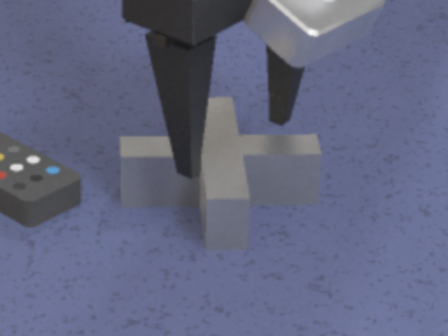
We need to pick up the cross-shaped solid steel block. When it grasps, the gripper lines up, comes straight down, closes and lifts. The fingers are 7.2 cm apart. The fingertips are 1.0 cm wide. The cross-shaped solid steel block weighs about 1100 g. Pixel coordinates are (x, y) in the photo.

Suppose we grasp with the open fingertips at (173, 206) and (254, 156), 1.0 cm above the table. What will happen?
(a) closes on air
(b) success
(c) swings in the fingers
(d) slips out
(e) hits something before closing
b
